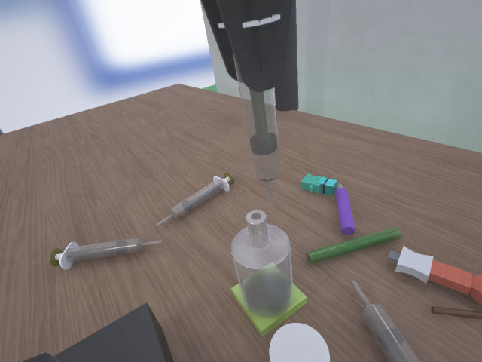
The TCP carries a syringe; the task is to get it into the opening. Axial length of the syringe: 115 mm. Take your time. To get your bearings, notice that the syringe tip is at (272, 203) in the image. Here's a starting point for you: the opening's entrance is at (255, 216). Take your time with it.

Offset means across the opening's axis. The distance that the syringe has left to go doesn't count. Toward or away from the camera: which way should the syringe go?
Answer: Toward the camera
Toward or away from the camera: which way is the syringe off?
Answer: Away from the camera
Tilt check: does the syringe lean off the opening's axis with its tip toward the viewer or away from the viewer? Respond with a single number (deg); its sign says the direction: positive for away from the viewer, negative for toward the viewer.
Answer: 3.7
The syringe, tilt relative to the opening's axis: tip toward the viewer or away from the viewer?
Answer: Away
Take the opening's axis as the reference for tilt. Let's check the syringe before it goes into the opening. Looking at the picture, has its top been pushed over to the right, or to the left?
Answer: Left
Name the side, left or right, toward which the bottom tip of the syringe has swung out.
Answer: right
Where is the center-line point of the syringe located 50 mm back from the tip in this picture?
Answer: (262, 132)
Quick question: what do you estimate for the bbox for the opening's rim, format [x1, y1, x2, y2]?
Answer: [250, 213, 261, 220]
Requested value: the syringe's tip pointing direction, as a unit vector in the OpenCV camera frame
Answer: [0.17, 0.79, 0.59]
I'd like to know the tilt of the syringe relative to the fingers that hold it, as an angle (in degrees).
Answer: 1.6°
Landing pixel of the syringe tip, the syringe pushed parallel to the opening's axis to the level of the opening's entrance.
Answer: (272, 210)
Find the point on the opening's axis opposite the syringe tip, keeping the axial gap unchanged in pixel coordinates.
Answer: (254, 210)
